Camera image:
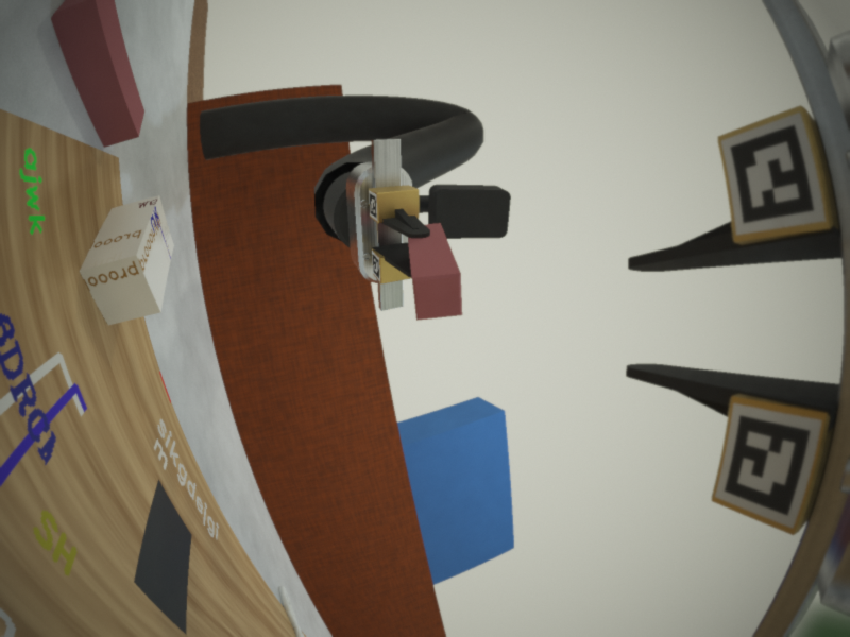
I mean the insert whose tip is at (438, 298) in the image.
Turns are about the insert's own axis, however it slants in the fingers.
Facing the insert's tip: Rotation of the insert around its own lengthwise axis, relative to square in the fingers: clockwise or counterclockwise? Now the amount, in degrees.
Counterclockwise, 5°
